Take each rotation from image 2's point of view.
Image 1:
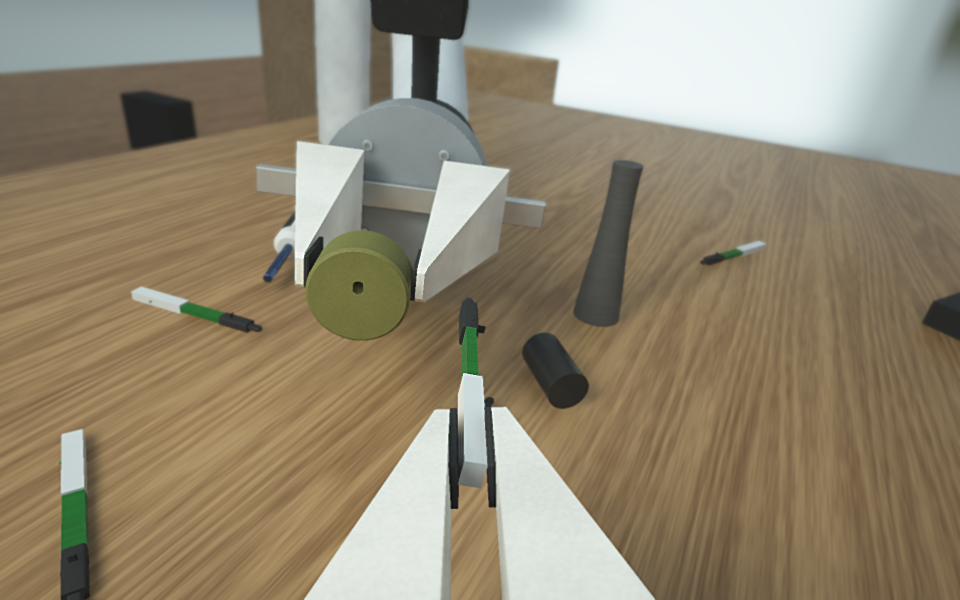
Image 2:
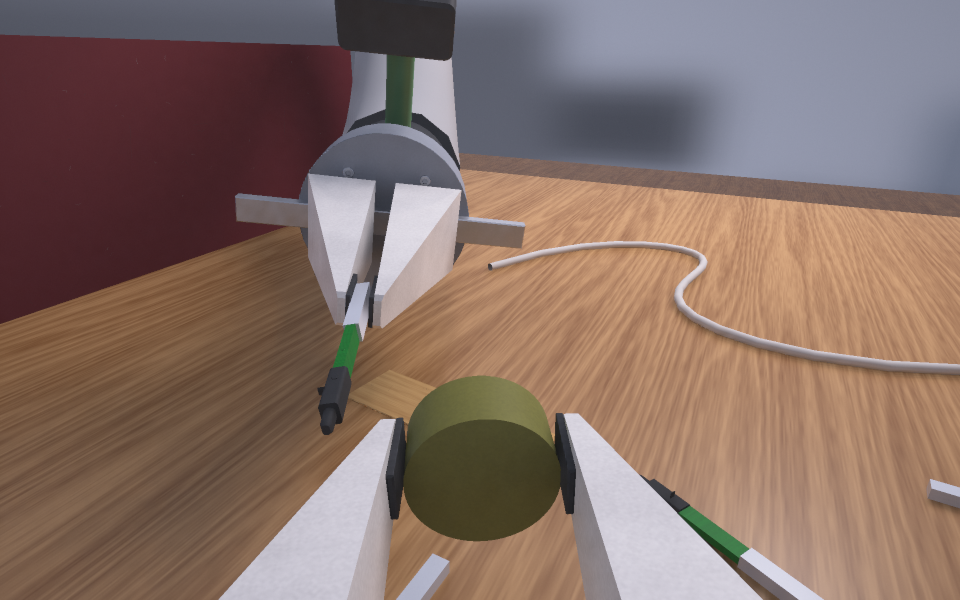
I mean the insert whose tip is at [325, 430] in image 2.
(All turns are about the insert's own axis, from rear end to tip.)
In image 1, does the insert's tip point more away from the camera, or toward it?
Away
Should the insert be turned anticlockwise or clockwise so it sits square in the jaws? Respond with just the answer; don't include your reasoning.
Clockwise
